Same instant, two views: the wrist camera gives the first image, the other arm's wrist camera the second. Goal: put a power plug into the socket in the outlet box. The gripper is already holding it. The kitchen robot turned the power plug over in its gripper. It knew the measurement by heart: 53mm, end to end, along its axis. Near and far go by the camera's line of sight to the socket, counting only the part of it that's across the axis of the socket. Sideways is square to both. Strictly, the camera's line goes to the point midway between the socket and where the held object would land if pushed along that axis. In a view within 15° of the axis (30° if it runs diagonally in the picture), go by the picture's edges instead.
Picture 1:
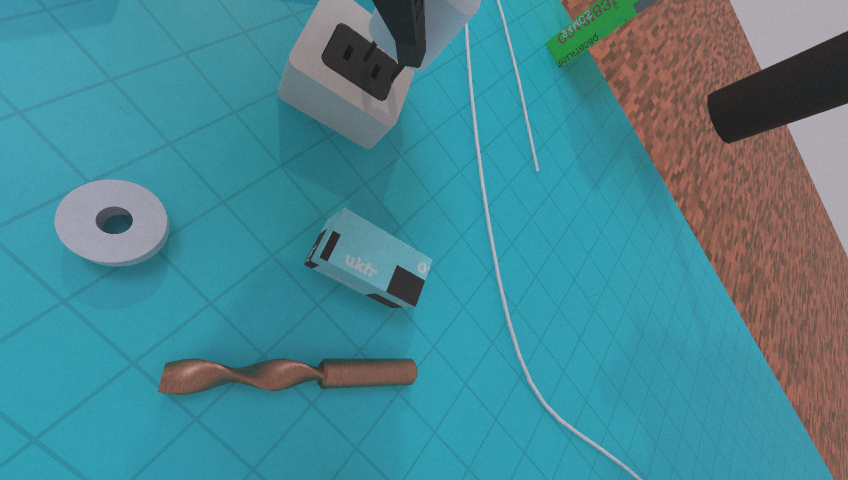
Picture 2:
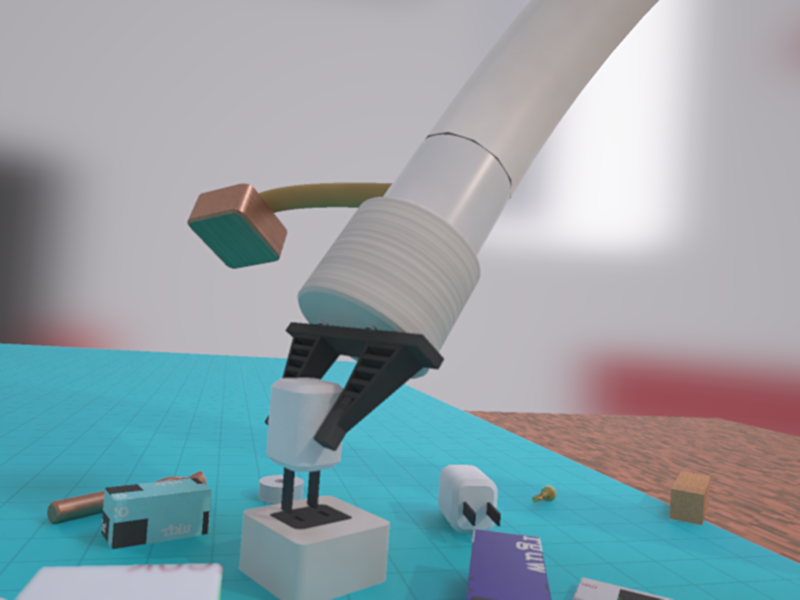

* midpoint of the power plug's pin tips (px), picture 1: x=380, y=65
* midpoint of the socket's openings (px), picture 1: x=362, y=62
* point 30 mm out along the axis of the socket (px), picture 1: x=395, y=9
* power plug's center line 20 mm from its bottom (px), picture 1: x=403, y=33
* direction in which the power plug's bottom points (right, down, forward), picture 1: [-0.52, 0.18, 0.83]
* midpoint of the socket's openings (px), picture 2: x=311, y=515
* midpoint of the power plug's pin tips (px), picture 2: x=299, y=509
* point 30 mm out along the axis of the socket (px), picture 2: x=316, y=444
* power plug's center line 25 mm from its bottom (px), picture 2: x=303, y=448
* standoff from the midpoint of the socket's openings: 4 mm
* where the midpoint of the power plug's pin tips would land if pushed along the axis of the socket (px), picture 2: x=298, y=518
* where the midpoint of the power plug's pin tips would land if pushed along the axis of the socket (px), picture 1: x=376, y=71

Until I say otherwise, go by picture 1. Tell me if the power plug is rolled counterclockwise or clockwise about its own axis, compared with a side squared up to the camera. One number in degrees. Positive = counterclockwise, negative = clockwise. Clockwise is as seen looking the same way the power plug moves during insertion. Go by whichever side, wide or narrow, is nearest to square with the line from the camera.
9

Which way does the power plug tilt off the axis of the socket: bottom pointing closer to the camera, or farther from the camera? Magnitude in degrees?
0°

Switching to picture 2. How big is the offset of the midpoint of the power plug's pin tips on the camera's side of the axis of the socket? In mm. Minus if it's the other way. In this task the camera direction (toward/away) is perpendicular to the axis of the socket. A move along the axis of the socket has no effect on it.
4
